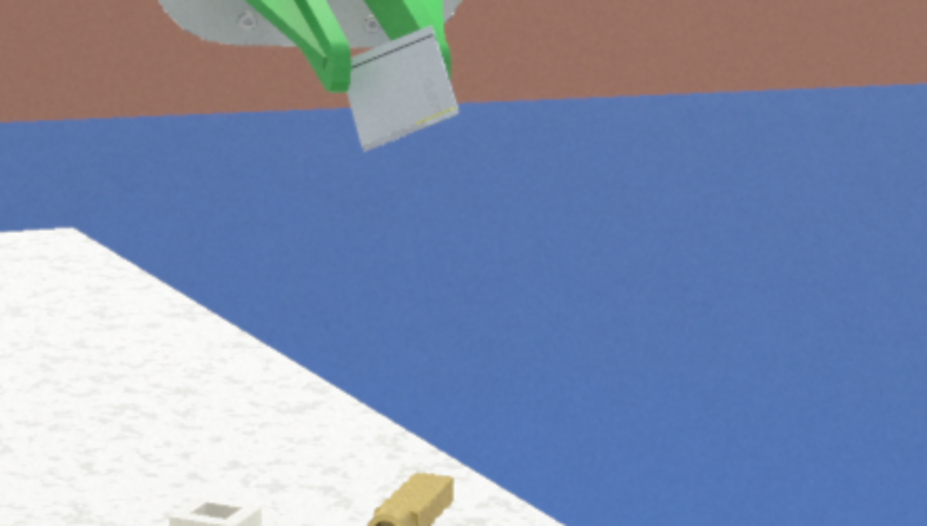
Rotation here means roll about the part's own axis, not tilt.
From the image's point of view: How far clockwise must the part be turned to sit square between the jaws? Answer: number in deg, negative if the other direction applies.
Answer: 29
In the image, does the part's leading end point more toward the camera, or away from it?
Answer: toward
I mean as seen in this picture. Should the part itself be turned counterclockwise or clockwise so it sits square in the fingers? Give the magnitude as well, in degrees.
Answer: clockwise, 29°
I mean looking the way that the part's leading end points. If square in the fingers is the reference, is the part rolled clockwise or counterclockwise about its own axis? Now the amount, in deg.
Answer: clockwise, 29°
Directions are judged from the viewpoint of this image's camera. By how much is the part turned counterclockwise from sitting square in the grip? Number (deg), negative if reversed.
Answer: 29
